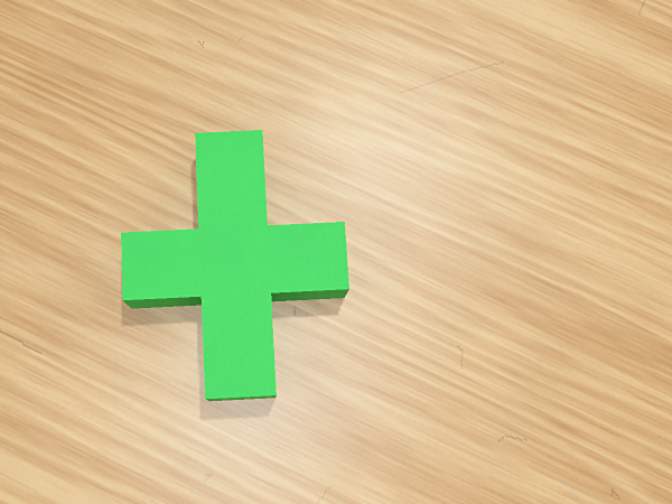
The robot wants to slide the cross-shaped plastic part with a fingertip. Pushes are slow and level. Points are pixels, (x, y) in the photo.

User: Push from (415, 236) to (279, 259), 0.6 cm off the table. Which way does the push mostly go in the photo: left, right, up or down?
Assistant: left

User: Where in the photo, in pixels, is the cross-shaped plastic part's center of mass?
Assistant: (235, 266)

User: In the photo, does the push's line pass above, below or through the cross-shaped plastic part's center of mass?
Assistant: Through it

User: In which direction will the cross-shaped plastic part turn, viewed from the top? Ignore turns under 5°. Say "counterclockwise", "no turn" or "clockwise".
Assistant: no turn
